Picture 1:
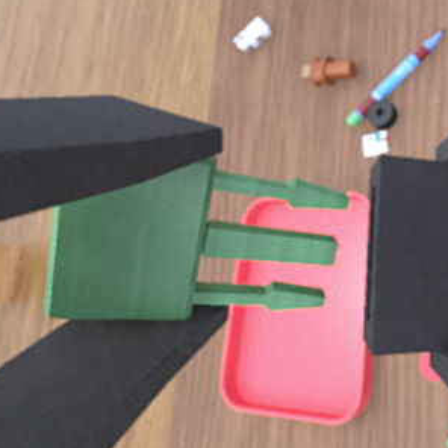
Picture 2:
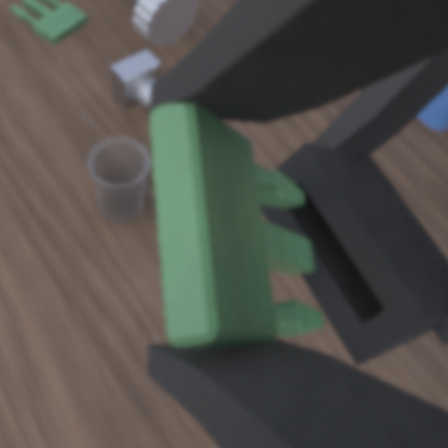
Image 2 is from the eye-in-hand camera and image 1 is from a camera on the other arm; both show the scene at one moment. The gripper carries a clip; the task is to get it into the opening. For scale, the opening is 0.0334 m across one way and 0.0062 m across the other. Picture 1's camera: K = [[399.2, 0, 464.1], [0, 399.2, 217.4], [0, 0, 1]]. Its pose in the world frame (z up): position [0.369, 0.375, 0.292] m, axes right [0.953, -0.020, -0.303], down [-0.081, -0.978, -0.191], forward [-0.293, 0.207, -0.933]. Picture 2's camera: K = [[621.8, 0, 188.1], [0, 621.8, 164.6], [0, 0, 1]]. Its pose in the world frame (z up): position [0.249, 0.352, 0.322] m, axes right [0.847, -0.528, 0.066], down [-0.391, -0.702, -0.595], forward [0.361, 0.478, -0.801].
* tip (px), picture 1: (335, 251)
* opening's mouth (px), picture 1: (370, 252)
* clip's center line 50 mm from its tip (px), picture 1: (59, 222)
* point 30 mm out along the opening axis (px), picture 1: (234, 249)
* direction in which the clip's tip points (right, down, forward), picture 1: [0.84, 0.15, 0.53]
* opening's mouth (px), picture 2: (329, 250)
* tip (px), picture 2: (301, 258)
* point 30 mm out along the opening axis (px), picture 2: (256, 256)
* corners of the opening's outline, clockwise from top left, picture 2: (280, 196), (299, 180), (385, 310), (362, 325)
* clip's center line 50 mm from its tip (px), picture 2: (177, 214)
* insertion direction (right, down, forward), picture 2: [0.62, 0.07, 0.78]
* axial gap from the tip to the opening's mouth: 8 mm
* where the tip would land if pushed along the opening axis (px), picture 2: (319, 256)
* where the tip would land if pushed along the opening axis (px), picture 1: (369, 251)

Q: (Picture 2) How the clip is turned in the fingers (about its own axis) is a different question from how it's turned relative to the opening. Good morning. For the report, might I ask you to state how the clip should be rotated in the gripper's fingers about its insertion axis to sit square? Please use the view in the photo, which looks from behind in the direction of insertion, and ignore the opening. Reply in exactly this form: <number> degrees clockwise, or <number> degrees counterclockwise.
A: 12 degrees clockwise

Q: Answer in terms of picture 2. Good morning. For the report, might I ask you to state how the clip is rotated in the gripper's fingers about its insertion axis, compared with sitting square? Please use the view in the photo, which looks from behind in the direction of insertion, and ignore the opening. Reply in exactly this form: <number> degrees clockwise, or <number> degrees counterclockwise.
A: 12 degrees counterclockwise

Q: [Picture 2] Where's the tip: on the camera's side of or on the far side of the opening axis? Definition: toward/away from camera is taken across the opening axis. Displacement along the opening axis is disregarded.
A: far side

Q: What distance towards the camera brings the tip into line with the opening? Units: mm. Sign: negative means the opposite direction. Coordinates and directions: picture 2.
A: +3

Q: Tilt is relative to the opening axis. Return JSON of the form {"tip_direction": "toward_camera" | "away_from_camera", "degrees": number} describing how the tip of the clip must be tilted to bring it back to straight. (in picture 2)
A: {"tip_direction": "toward_camera", "degrees": 8}

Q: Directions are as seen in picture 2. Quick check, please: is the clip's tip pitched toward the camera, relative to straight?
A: No

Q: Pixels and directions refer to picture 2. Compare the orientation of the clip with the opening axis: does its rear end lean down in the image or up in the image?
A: up

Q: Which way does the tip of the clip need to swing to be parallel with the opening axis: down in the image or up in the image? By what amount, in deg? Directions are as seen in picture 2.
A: up, 9 deg

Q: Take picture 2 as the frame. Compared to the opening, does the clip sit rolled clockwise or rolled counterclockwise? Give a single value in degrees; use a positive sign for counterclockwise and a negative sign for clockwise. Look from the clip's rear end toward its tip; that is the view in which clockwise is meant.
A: -22

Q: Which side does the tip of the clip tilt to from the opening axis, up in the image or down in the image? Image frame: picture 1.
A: down

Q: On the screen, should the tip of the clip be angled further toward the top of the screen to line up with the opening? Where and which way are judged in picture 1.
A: Yes
